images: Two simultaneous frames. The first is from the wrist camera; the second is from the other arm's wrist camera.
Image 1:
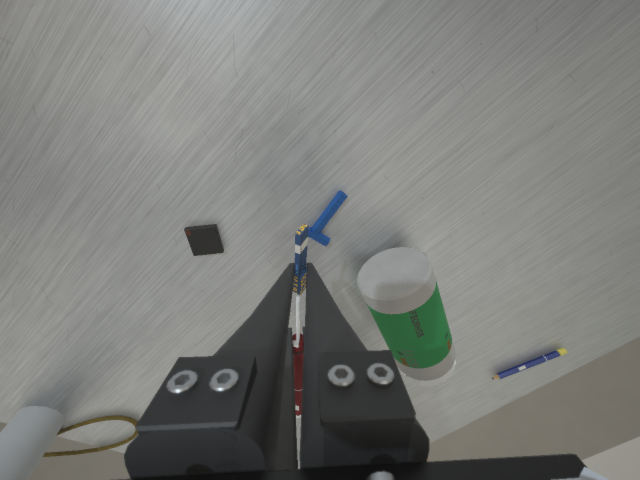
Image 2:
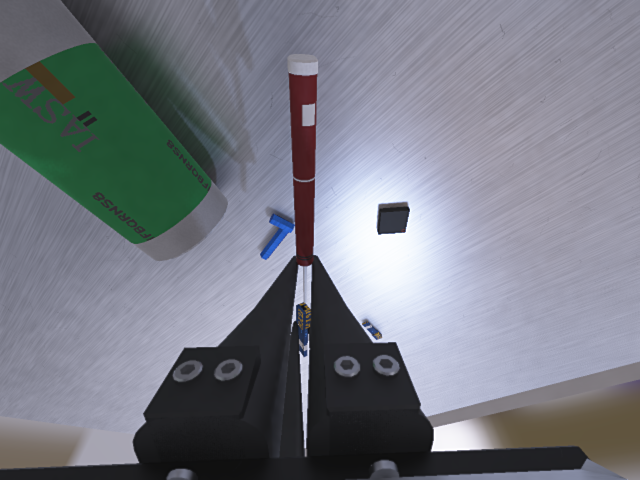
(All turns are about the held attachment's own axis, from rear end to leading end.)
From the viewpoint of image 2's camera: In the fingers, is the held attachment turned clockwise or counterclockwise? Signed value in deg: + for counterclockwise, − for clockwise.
27
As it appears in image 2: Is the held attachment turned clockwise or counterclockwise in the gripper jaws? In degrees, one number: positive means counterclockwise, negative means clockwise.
27
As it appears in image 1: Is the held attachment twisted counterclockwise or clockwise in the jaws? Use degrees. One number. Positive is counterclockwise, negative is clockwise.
-27
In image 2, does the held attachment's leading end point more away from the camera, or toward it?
toward
